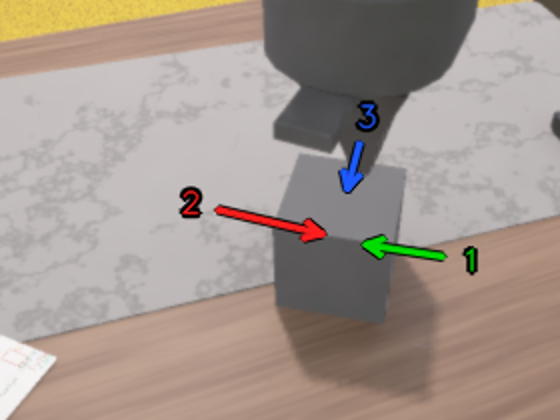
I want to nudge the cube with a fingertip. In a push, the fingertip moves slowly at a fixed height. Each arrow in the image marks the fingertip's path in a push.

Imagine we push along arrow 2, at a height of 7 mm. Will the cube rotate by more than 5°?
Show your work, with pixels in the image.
The push goes from (218, 210) to (321, 233).
In the image, it goes mostly right.
The center of mass is at (340, 237). Projected to the push's height, it's at (339, 264).
The push's line passes above the center of mass.
Pushing right, above the center of mass, turns it clockwise.
Answer: Yes.
